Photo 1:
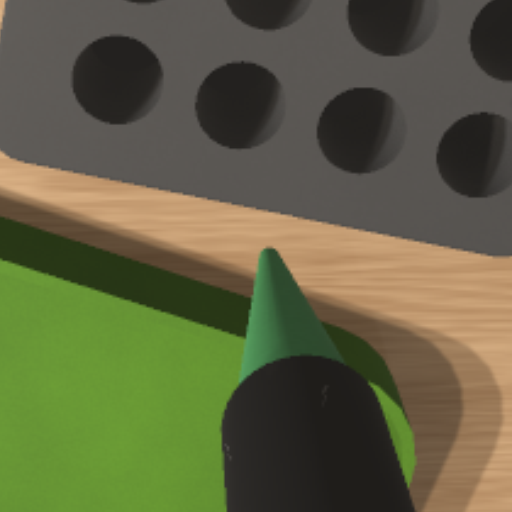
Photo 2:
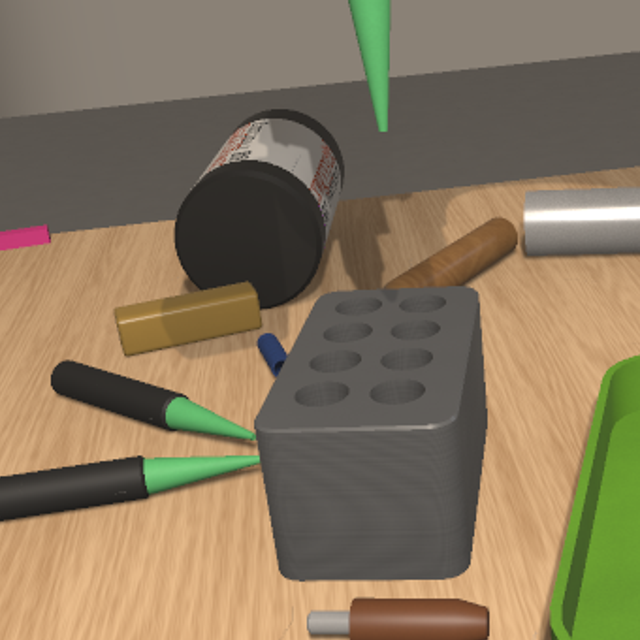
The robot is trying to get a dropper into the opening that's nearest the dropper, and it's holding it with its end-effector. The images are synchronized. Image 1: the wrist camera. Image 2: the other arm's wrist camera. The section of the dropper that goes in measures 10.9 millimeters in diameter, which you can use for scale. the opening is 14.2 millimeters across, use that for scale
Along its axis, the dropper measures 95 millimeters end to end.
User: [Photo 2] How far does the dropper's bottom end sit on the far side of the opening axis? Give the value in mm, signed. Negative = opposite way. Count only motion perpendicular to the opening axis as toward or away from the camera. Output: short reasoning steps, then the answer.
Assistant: Photo 2: tip at (383, 130), opening at (406, 358)
Photo 1: tip at (269, 256), opening at (240, 105)
Let g be the gap along the axis, d the offset away from photo 2's camera, and s the offset to the right in photo 2
s ≈ 0.0 mm
In photo 2 it looks 56.3 mm out along the axis: 0.91 g + 0.41 d = 56.3
In photo 1 it looks 0.4 mm across the axis (right is positive): 0.98 d - 0.21 s = 0.4
Solving: g = 61.7 mm, d = 0.4 mm
Answer: 0.4

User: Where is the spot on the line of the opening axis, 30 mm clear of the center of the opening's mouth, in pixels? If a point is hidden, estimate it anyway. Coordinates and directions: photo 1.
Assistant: (250, 165)

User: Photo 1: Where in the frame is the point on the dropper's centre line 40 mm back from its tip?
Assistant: (308, 460)

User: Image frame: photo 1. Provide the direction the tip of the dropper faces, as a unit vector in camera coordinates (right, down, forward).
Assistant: [-0.03, -0.27, 0.96]

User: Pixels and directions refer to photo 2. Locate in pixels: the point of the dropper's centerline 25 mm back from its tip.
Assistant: (372, 25)

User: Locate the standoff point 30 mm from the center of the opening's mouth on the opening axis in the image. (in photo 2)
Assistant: (395, 253)

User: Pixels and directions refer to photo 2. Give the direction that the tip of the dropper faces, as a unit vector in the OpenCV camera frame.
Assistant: [0.08, 0.90, 0.42]

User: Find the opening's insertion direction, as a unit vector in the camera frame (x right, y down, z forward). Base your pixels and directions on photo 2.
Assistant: [0.08, 0.90, 0.43]

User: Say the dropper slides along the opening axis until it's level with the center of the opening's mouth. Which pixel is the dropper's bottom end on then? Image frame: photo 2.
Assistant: (406, 358)

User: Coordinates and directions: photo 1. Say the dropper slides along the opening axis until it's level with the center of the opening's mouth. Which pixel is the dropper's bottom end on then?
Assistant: (243, 105)
